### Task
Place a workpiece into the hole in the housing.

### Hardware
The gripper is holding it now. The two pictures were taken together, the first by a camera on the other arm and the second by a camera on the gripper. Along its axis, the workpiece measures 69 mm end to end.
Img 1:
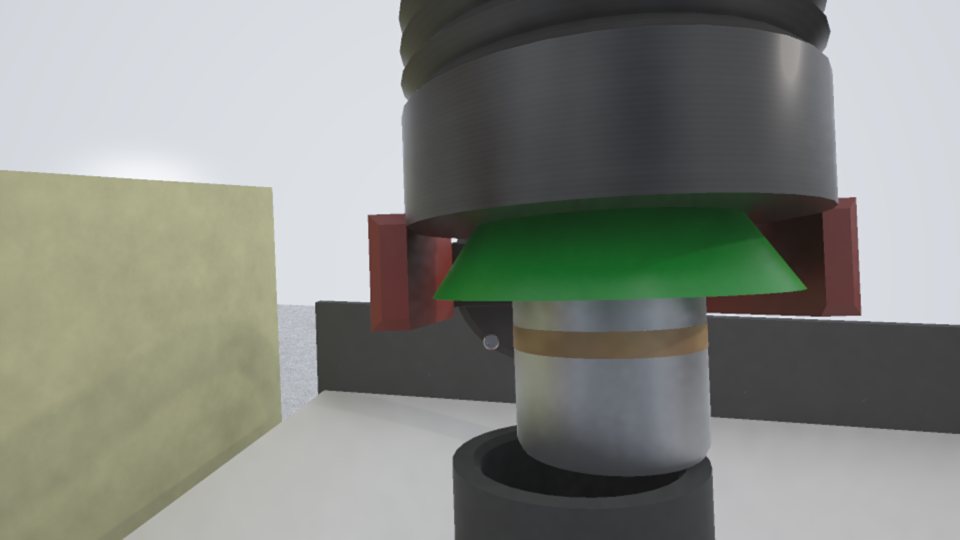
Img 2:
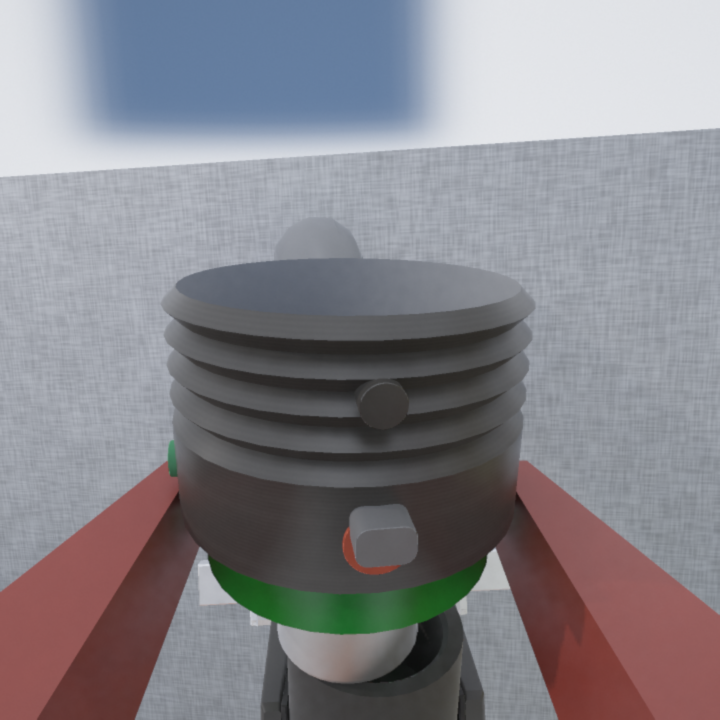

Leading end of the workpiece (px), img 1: (610, 443)
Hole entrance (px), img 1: (576, 454)
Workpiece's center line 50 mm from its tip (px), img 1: (598, 105)
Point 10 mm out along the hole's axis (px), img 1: (574, 384)
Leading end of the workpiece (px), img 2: (347, 628)
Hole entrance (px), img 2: (374, 622)
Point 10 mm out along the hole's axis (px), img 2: (375, 580)
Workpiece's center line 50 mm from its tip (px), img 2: (348, 391)
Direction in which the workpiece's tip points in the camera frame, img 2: [-0.01, 0.95, 0.31]
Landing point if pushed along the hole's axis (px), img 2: (347, 631)
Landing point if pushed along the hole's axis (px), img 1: (610, 447)
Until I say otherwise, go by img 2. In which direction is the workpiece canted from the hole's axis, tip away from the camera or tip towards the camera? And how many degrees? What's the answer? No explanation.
0.0°
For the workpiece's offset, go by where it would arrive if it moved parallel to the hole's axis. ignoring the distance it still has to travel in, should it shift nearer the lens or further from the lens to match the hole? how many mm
further from the lens, 3 mm
